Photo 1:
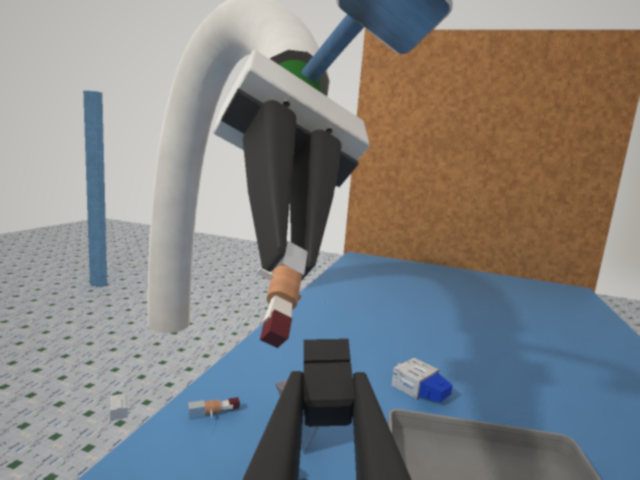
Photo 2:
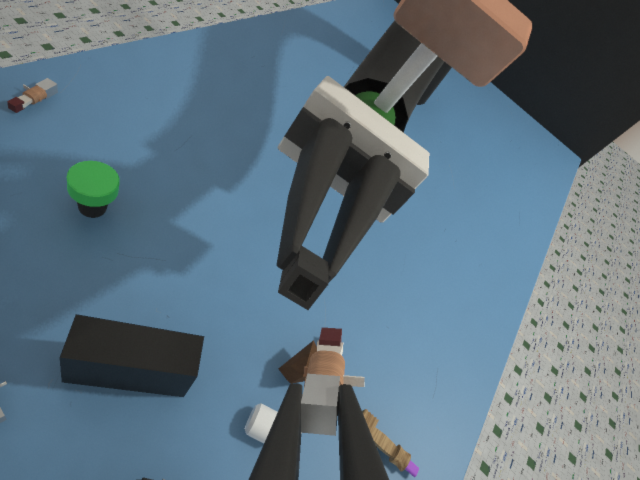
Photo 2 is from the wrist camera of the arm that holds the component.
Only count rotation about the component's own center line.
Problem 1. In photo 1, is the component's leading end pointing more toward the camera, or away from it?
toward

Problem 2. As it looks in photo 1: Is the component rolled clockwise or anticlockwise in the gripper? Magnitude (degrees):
0 degrees
